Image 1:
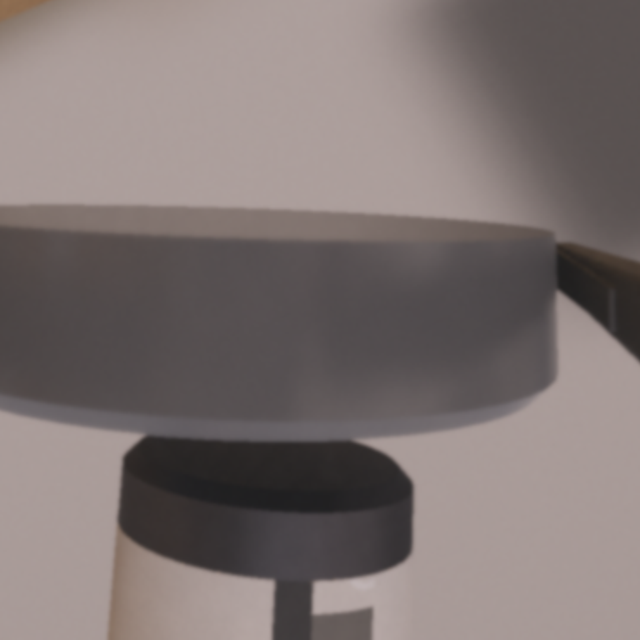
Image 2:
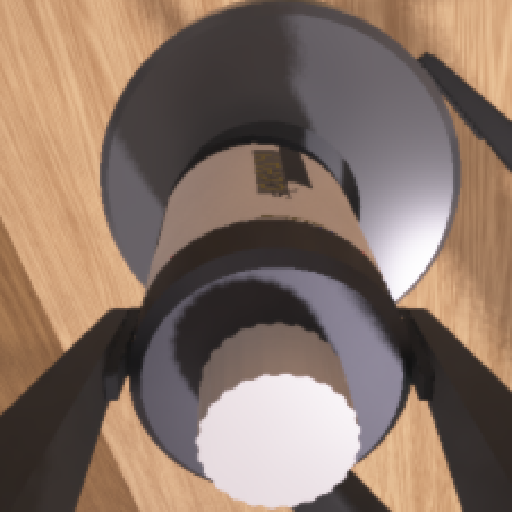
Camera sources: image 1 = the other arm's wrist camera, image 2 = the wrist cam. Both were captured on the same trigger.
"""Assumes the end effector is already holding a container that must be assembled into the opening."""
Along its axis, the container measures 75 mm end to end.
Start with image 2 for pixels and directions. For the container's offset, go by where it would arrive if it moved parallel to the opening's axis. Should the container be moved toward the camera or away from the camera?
away from the camera
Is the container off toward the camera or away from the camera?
toward the camera
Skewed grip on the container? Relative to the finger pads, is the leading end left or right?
Left
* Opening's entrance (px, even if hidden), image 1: (269, 364)
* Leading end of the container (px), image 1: (267, 452)
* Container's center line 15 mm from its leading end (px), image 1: (260, 569)
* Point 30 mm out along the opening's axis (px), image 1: (264, 600)
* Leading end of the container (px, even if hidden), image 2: (256, 221)
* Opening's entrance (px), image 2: (267, 212)
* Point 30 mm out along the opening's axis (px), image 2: (267, 265)
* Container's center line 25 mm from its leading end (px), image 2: (261, 269)
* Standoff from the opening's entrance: 12.4 mm
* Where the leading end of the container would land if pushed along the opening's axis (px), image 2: (257, 202)
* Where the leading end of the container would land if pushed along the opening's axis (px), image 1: (269, 360)
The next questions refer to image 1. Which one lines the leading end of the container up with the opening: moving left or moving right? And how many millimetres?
0.1 mm right
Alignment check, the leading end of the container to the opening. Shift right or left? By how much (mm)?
0.1 mm right
